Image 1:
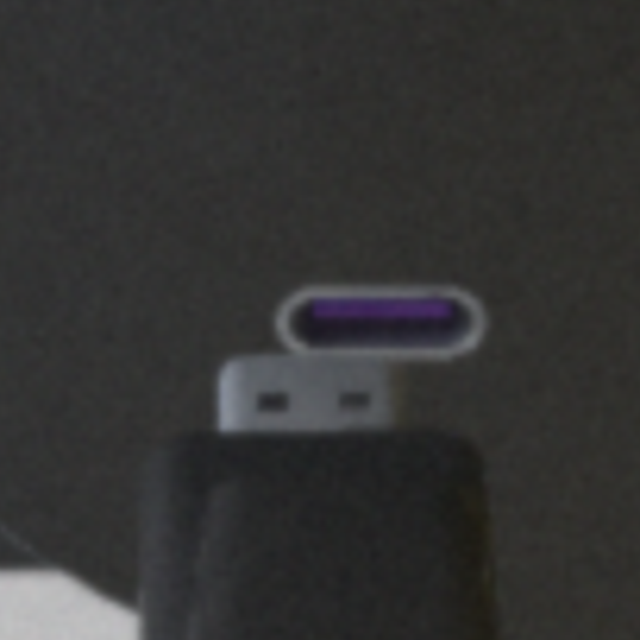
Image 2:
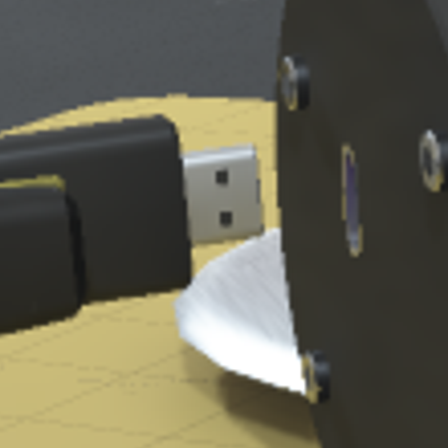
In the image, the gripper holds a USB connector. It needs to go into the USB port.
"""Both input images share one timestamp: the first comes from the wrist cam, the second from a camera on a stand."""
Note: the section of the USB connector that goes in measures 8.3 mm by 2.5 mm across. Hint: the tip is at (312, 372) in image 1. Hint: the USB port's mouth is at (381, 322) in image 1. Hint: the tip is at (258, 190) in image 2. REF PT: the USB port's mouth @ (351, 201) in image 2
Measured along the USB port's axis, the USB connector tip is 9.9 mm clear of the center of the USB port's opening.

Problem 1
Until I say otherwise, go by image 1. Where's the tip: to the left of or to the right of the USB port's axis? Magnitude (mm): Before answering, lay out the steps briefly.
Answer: Tip at (312, 372), USB port at (381, 322)
Gap along the axis ≈ 9.9 mm
Pushed straight in, it lands at (312, 237)
Its miss has a component of 67.6 px left
Scale that way ≈ 20.92 px/mm
Offset = 67.6 / 20.92 = 3.2 mm
Answer: 3.2 mm left
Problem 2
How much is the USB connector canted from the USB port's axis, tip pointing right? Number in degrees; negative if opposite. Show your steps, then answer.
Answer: Tip at (312, 372)
10 mm back along its center line: (316, 528)
If it were straight, that would be at (312, 520)
The difference has a component of 3.8 px right
At about 23.06 px/mm, that's 3.8 / 23.06 = 0.2 mm
Its rear end leans asin(0.2 / 10) = 1° that way, so its tip points left
Answer: -1
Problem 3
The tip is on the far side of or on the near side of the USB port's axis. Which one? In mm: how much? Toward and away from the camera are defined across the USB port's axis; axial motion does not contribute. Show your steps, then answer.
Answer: Image 1: tip at (312, 372), USB port at (381, 322)
Image 2: tip at (258, 190), USB port at (351, 201)
Let g be the gap along the axis, d the offset away from image 1's camera, and s the offset to the right in image 1
s ≈ -3.2 mm
In image 1 it looks 2.2 mm out along the axis: 0.63 g + 0.78 d + 0.01 s = 2.2
In image 2 it looks 7.9 mm out along the axis: 0.96 g + 0.27 d + 0.06 s = 7.9
Solving: g = 9.9 mm, d = -5.1 mm
Answer: 5.1 mm to the near side
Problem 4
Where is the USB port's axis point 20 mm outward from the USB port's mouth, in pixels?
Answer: (386, 608)
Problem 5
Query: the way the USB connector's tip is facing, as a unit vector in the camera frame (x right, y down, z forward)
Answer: [-0.01, -0.71, 0.70]
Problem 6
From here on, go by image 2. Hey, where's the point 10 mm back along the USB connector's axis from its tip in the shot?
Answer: (146, 206)
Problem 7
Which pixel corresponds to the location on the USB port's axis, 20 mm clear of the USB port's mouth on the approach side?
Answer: (135, 231)
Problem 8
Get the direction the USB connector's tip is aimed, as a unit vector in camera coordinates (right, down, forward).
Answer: [0.97, -0.17, 0.19]
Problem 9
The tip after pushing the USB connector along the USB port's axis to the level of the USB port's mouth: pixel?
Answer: (366, 175)
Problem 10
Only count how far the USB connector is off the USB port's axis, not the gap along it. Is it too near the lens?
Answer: Yes
